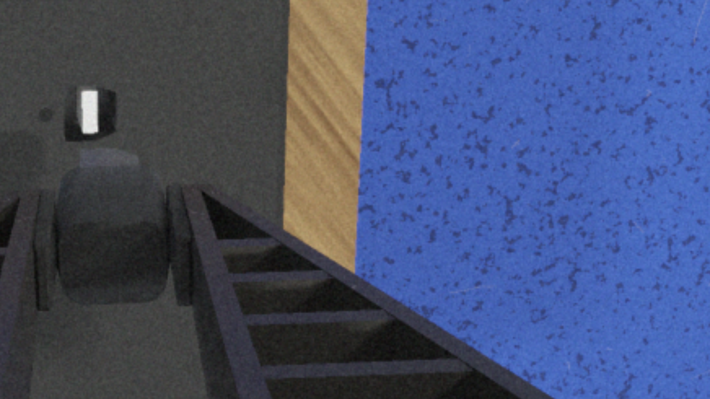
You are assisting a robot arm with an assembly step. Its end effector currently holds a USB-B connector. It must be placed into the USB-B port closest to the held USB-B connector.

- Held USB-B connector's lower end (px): (110, 177)
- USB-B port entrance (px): (90, 113)
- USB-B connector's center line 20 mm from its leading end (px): (111, 226)
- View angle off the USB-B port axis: 14°
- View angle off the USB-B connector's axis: 16°
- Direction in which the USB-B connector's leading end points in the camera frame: [-0.02, -0.29, 0.96]
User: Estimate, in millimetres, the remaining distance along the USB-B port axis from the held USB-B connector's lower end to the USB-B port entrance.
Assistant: Can't tell exactly when looking along the axis: probably 17 to 37 mm. A side view would help.
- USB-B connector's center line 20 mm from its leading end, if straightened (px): (129, 225)
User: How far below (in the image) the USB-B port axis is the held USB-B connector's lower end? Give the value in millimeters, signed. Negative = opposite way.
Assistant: 1.8
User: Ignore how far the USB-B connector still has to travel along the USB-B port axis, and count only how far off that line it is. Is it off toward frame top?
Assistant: No
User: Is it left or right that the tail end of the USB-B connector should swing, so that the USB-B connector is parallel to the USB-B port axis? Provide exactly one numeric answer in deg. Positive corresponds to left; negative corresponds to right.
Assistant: -6
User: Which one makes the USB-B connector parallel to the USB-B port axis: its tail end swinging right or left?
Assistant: Right
